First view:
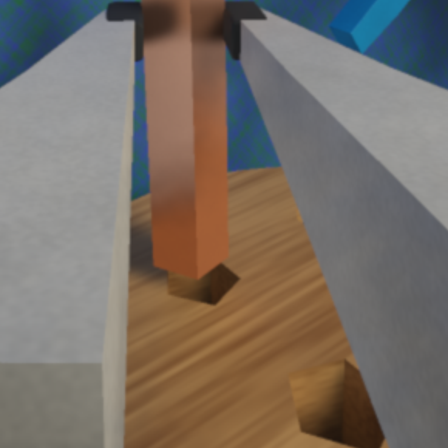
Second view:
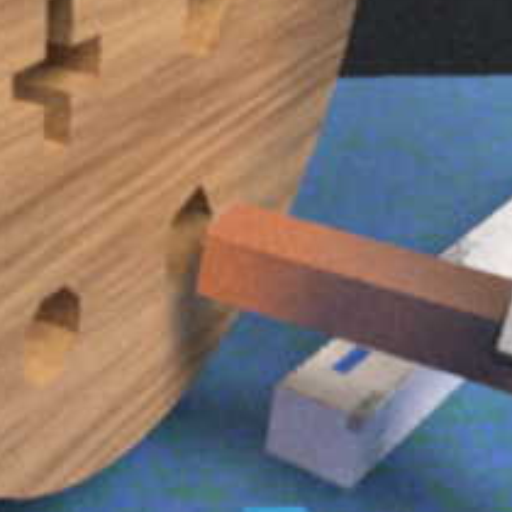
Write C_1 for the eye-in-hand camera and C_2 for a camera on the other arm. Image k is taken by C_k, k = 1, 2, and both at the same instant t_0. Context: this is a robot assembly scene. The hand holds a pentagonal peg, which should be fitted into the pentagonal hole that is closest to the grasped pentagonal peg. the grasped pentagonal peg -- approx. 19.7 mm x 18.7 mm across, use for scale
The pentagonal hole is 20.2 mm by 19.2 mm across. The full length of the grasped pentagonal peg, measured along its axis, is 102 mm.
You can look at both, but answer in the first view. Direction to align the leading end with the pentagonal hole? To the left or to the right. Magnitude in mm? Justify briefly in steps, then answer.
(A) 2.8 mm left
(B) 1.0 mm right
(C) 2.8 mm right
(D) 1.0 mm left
Leading end at (188, 253), pentagonal hole at (200, 278)
Gap along the axis ≈ 6.5 mm
Pushed straight in, it lands at (189, 275)
Its miss has a component of 10.6 px to the left
Scale that way ≈ 3.81 px/mm
Offset = 10.6 / 3.81 = 2.8 mm
Answer: C
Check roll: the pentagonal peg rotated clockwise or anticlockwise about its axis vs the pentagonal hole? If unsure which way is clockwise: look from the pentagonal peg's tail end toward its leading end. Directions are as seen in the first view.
clockwise
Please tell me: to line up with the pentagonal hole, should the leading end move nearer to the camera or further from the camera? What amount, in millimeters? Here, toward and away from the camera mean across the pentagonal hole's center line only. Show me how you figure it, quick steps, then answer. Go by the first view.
The first view: leading end at (188, 253), pentagonal hole at (200, 278)
The second view: leading end at (220, 252), pentagonal hole at (188, 235)
Let g be the gap along the axis, d the offset away from the first view's camera, and s the offset to the right in the first view
s ≈ -2.8 mm
In the first view it looks 5.8 mm out along the axis: 0.79 g + 0.61 d + 0.01 s = 5.8
In the second view it looks 1.5 mm across the axis (down is positive): 0.99 d - 0.15 s = 1.5
Solving: g = 6.5 mm, d = 1.1 mm
Answer: 1.1 mm nearer
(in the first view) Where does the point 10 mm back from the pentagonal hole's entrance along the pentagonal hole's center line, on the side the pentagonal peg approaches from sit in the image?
(199, 244)
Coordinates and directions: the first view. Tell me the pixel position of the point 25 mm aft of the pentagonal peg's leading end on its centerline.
(186, 166)
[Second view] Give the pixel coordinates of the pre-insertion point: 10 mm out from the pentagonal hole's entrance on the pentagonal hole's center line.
(233, 248)
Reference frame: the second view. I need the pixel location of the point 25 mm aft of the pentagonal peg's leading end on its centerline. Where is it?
(337, 288)
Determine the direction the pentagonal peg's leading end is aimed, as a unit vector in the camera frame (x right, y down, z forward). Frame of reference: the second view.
[-0.82, -0.35, 0.46]
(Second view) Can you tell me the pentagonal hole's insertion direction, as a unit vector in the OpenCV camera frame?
[-0.82, -0.35, 0.46]
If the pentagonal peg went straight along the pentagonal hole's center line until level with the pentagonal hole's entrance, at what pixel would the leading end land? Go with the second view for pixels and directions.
(191, 244)
